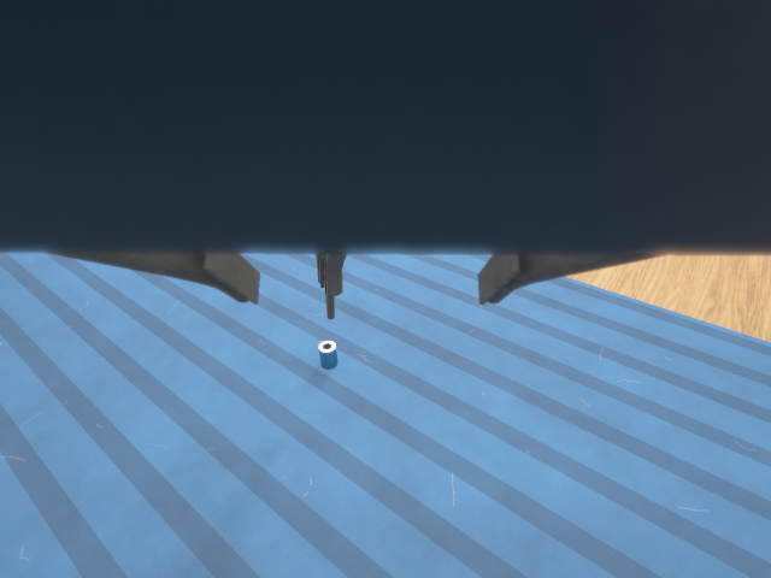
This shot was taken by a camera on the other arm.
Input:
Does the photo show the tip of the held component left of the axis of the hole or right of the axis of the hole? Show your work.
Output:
Leading end at (331, 317), hole at (327, 346)
Gap along the axis ≈ 25.0 mm
Pushed straight in, it lands at (334, 346)
Its miss has a component of 7.0 px right
Scale that way ≈ 1.51 px/mm
Offset = 7.0 / 1.51 = 4.6 mm
So: right
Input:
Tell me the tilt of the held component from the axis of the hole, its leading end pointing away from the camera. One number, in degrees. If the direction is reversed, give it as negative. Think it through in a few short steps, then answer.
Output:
If it were straight, the held component would be seen about 52° from end-on
It's seen about 46° from end-on
Its top leans 52 - 46 = 6° closer to the camera, so its leading end points farther from the camera
So: 6
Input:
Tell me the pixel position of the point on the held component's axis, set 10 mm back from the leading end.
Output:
(330, 305)
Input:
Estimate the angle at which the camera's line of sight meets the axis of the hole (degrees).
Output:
48
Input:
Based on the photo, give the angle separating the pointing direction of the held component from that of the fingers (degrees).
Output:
0
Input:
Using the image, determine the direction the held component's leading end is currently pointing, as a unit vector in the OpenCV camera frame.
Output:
[-0.05, 0.76, 0.65]
